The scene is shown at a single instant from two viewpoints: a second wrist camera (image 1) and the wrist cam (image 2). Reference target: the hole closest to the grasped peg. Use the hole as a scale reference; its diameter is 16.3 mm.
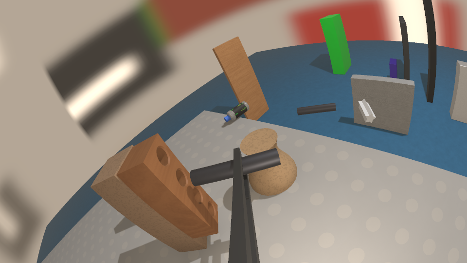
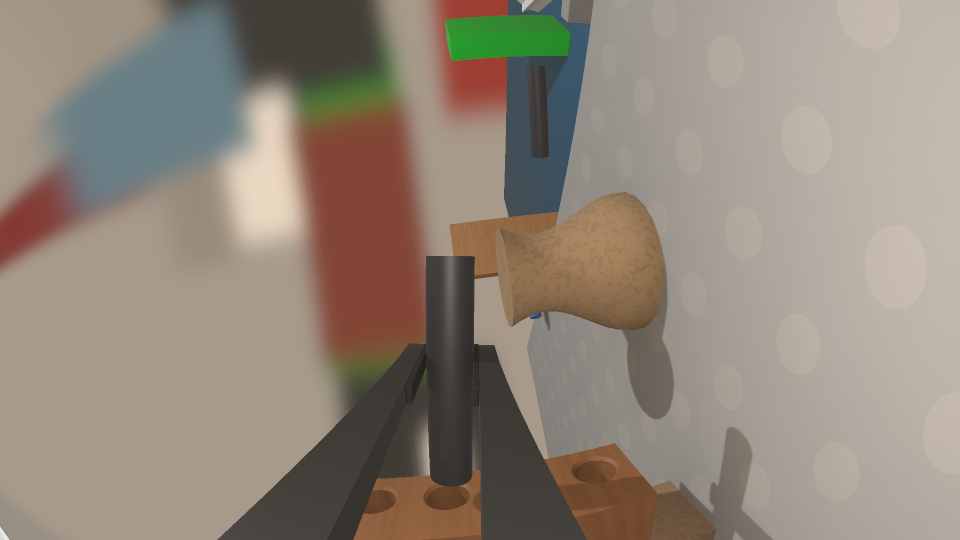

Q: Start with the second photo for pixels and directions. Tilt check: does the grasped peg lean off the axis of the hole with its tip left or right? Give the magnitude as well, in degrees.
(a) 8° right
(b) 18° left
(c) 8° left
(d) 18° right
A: c
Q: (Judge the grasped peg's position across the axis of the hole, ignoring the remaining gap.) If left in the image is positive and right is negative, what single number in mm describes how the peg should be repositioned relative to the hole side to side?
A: +3 mm
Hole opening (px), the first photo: (182, 177)
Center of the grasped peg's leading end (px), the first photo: (193, 178)
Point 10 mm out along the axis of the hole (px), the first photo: (191, 174)
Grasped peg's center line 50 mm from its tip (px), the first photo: (247, 164)
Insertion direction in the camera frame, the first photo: [-0.91, 0.39, 0.18]
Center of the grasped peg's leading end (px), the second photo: (451, 474)
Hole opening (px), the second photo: (447, 494)
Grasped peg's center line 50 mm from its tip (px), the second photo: (449, 341)
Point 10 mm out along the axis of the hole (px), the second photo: (443, 474)
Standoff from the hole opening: 11 mm
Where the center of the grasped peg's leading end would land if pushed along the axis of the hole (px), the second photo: (455, 498)
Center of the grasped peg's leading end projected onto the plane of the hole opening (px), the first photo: (183, 181)
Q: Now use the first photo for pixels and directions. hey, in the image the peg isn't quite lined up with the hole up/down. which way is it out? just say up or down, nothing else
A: down
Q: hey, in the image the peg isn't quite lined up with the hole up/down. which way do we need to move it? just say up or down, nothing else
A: up
